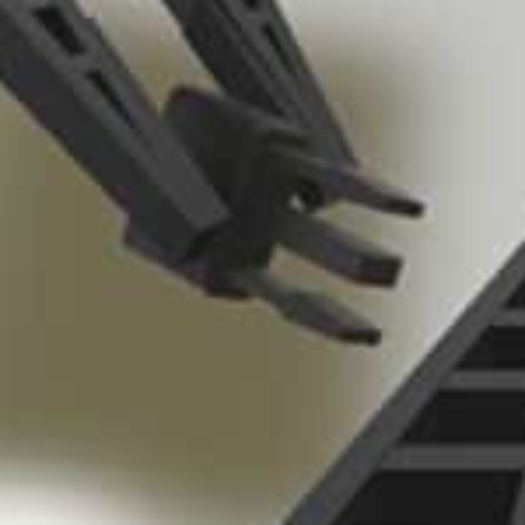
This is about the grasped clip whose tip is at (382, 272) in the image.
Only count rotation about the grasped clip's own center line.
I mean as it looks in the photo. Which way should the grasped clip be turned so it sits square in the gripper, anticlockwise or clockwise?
Anticlockwise
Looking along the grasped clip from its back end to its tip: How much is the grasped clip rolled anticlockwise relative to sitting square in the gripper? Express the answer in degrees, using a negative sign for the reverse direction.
28
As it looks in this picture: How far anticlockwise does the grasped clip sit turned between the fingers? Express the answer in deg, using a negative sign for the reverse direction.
-28
